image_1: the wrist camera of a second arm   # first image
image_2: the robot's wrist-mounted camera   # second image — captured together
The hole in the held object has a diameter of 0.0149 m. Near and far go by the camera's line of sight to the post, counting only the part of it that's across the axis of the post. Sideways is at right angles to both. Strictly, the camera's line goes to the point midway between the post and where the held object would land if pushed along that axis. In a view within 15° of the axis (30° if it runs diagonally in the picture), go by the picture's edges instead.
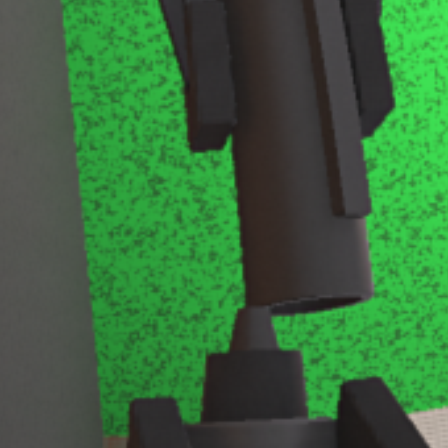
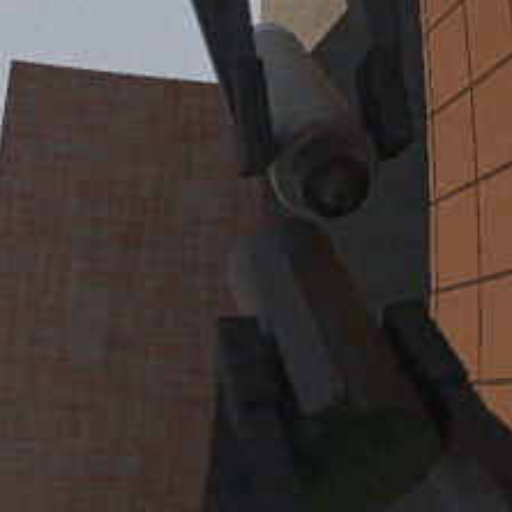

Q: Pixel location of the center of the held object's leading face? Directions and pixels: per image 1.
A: x=310, y=306
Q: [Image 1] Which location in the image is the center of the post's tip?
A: x=253, y=308
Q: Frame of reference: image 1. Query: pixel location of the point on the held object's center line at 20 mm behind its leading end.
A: x=296, y=174
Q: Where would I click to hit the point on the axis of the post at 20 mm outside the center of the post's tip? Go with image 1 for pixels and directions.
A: x=248, y=163
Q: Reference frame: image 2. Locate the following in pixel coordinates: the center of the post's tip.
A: x=343, y=200
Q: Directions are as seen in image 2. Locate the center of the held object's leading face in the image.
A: x=281, y=263
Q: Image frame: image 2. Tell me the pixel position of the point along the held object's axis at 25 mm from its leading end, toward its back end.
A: x=314, y=341
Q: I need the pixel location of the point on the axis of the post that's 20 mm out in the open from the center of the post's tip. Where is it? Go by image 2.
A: x=371, y=251
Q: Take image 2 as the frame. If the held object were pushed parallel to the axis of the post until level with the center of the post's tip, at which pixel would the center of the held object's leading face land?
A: x=280, y=260
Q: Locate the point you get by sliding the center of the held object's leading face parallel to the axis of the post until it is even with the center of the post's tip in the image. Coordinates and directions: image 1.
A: x=310, y=315
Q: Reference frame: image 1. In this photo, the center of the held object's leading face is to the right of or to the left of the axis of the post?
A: Right
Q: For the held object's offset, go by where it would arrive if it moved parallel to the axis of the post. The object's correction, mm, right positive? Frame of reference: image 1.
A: -7.8 mm
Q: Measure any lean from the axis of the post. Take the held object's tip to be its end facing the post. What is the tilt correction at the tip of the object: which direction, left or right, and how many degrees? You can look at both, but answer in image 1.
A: Left, 3°
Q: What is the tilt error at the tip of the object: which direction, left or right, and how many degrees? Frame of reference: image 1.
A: Right, 3°
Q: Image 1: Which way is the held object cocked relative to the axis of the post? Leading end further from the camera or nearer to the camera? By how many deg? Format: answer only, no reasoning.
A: Nearer, 1 degree
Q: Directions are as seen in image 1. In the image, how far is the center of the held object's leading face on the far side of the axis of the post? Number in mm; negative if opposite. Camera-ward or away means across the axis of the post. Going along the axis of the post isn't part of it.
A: +12.9
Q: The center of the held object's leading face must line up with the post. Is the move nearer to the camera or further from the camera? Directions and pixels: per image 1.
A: Nearer
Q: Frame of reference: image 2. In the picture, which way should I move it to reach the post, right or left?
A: right
